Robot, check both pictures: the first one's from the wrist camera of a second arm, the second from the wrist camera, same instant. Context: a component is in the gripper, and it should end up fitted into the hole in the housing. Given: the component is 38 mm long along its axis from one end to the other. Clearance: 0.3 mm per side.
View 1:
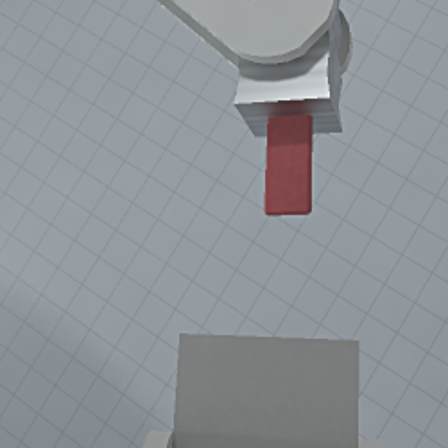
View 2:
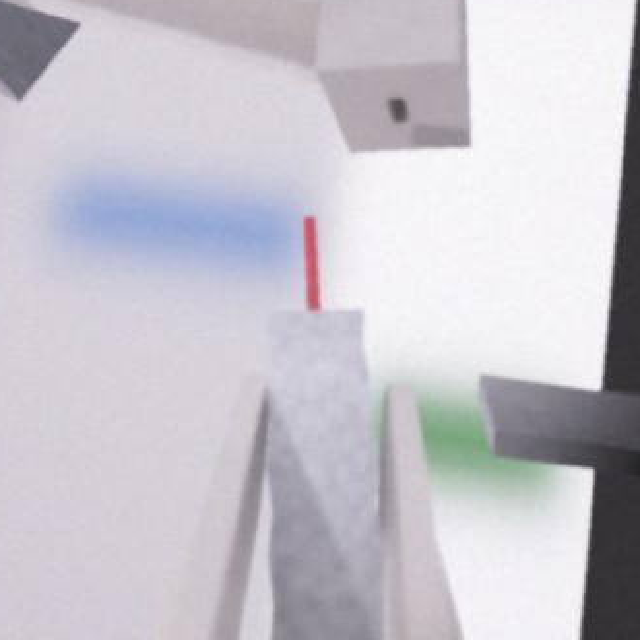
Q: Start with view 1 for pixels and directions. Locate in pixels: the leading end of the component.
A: [287, 213]

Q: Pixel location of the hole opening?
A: [269, 337]

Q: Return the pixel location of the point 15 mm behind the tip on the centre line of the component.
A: [291, 78]

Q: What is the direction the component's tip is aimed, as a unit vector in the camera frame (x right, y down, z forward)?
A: [-0.03, 0.93, -0.38]

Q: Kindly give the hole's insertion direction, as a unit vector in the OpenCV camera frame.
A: [-0.04, 0.97, -0.25]

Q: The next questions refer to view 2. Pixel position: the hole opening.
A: [399, 112]

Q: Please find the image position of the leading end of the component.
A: [309, 225]

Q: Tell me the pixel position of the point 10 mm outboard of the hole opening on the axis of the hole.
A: [397, 200]

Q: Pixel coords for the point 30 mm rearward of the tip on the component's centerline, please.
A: [326, 579]

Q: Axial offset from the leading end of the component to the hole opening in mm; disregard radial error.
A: 11.9 mm

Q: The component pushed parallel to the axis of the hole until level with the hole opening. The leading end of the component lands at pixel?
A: [318, 123]

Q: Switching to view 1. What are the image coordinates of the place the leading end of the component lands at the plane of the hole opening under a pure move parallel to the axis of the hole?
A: [283, 337]

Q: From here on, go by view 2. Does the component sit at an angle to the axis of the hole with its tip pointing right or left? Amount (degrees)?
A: left, 7 degrees

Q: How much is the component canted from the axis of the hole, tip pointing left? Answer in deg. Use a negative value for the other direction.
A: 7

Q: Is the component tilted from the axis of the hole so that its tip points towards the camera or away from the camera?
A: away

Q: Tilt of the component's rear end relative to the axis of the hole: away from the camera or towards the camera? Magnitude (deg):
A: towards, 2 degrees

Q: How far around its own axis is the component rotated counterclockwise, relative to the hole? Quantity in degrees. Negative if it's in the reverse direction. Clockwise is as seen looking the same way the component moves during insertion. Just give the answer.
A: -13

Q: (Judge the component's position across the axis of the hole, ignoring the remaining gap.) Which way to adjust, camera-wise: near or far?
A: Near.

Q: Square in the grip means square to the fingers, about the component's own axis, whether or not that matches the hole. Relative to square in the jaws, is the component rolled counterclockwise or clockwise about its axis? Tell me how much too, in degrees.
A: 0 degrees
